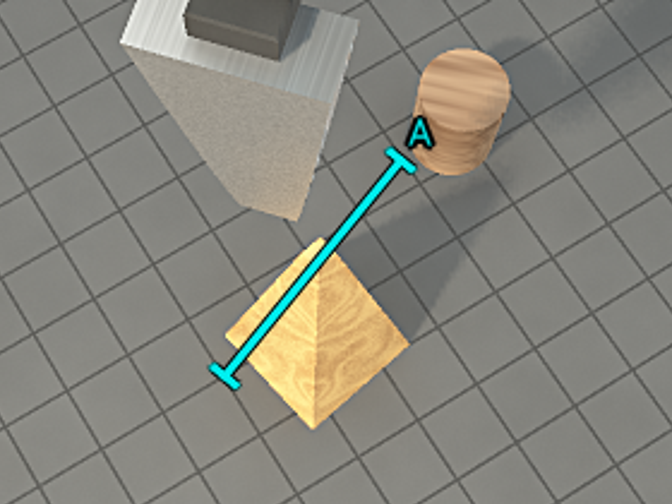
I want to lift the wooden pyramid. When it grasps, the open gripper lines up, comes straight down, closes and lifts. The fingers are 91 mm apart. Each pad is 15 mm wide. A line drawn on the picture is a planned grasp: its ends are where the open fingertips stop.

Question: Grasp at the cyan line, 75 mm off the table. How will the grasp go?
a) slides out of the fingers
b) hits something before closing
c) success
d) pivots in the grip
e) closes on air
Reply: c
